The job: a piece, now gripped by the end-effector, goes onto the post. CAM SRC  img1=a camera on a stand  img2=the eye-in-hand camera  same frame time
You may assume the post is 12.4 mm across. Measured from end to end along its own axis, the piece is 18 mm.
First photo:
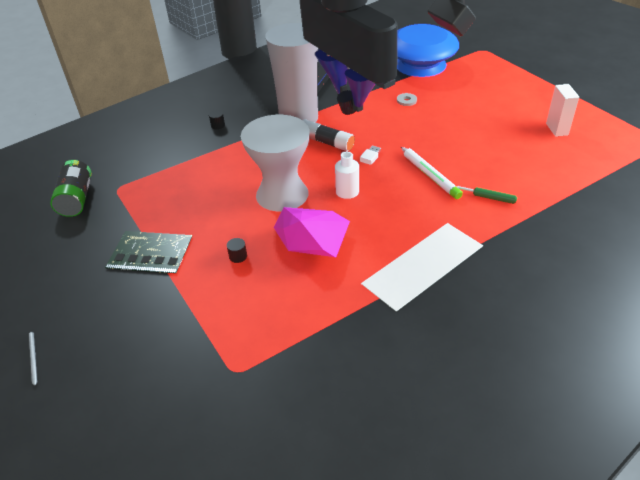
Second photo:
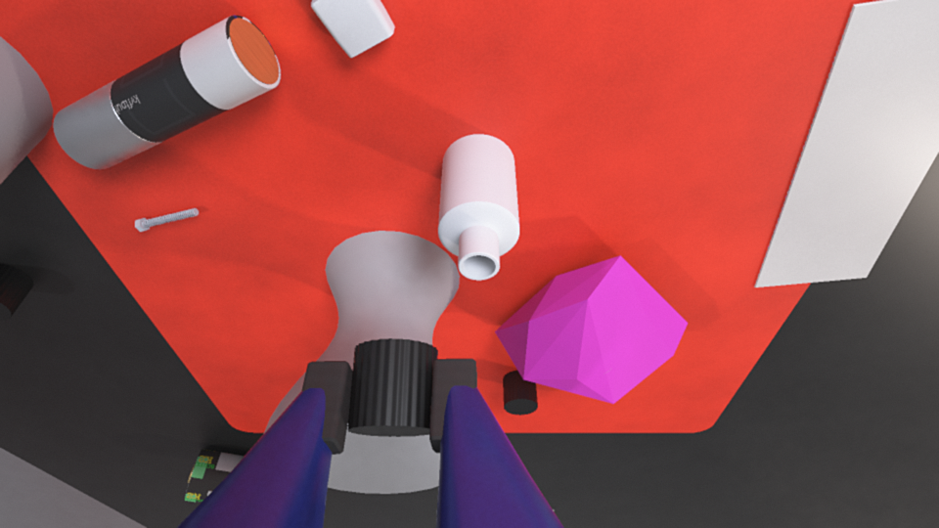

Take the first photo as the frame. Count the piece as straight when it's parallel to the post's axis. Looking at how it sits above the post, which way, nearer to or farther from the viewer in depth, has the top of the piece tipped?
Toward the viewer
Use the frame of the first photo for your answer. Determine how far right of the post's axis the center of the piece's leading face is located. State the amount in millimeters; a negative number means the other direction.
4.2
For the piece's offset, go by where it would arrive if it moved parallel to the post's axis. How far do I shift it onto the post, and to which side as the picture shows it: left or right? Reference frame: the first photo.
4.2 mm to the left
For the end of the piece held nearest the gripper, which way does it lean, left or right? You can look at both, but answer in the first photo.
left
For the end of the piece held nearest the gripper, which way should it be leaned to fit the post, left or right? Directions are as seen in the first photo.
right
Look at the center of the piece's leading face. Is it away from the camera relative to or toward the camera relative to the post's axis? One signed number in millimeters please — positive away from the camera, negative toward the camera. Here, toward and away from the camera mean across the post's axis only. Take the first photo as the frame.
25.0
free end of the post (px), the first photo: (346, 154)
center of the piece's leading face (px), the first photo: (349, 108)
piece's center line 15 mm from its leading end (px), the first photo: (345, 98)
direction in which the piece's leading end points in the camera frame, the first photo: [0.29, 0.56, 0.78]
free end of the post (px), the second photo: (478, 267)
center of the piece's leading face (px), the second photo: (396, 350)
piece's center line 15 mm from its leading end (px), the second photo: (393, 419)
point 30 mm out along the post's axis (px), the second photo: (479, 352)
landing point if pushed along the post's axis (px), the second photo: (411, 224)
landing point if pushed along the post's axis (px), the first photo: (350, 141)
